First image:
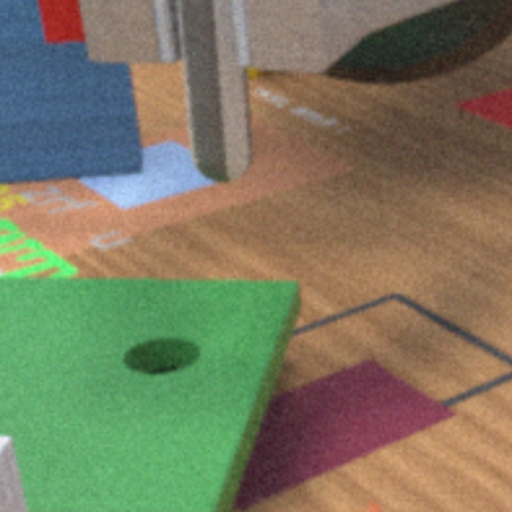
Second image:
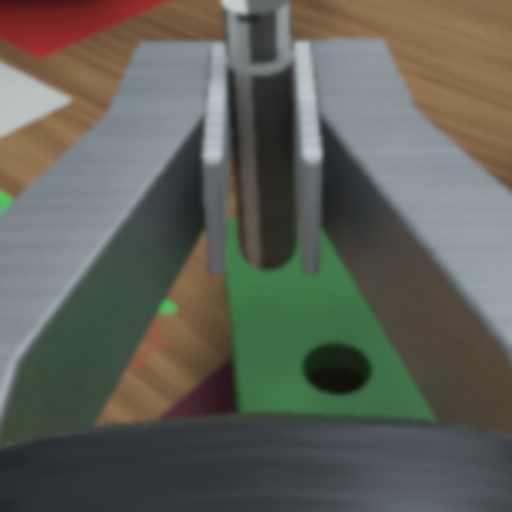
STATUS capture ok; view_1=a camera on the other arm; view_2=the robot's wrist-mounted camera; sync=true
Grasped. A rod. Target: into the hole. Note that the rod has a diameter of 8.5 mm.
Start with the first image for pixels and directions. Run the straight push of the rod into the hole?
Not yet. Tilt the rod's rear end 2° to the left, pivoting on its tip. Shift the rod 12 mm to the left and 2 mm toward the viewer. Then push it straight in.
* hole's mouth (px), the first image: (162, 355)
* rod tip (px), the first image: (224, 180)
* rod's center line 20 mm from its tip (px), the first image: (213, 41)
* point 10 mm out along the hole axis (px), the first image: (152, 295)
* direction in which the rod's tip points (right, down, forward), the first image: [-0.05, 0.87, 0.50]
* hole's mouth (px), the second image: (336, 368)
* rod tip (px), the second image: (269, 263)
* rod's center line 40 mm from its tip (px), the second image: (256, 11)
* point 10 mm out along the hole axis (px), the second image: (338, 319)
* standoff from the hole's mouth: 26 mm
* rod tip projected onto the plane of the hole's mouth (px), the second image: (270, 397)
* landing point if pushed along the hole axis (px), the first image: (243, 341)

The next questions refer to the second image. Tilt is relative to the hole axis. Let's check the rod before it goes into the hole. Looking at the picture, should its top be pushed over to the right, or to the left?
Right
